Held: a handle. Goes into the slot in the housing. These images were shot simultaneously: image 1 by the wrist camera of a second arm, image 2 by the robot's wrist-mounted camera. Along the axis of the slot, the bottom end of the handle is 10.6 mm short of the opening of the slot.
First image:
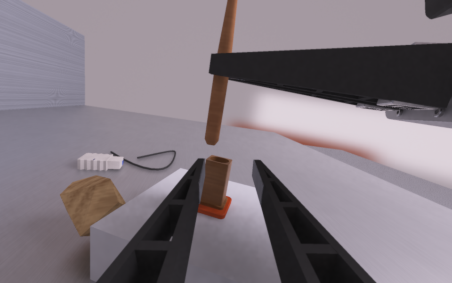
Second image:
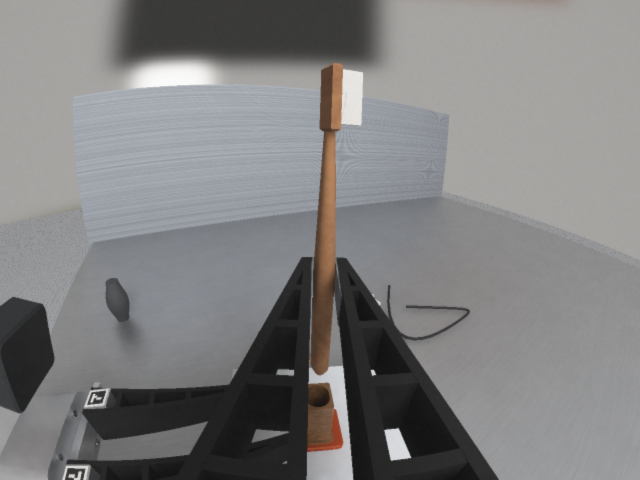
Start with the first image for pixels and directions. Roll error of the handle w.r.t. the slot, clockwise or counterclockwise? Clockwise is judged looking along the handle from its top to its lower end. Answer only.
Counterclockwise
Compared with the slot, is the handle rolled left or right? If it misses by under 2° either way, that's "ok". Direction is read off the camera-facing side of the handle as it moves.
Right
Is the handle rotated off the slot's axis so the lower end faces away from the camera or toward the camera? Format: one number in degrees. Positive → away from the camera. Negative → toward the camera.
0.0
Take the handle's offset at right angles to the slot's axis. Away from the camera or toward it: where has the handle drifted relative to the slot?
Away from it
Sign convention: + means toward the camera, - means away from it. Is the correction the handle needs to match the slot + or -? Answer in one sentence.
The correction is +.
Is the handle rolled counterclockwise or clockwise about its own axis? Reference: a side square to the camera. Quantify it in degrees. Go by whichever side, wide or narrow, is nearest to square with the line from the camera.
Unclear from this view: probably between 21.0° clockwise and 13.0° counterclockwise. I'd look again from closer, or from another side.
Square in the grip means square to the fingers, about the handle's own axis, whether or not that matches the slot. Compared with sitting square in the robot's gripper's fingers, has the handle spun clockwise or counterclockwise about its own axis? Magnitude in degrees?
Counterclockwise, 21.4°
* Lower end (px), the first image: (210, 144)
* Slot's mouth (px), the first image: (219, 159)
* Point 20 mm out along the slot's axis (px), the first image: (223, 135)
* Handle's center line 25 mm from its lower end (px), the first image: (215, 114)
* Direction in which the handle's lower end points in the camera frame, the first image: [-0.16, 0.96, 0.22]
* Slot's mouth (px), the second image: (317, 395)
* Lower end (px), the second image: (319, 370)
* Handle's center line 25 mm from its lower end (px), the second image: (320, 337)
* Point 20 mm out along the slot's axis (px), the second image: (319, 372)
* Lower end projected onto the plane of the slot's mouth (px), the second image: (318, 382)
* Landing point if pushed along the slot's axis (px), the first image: (209, 156)
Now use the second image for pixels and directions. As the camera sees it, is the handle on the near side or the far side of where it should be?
the far side
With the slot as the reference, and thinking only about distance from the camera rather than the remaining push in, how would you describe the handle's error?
Further from the camera than the target
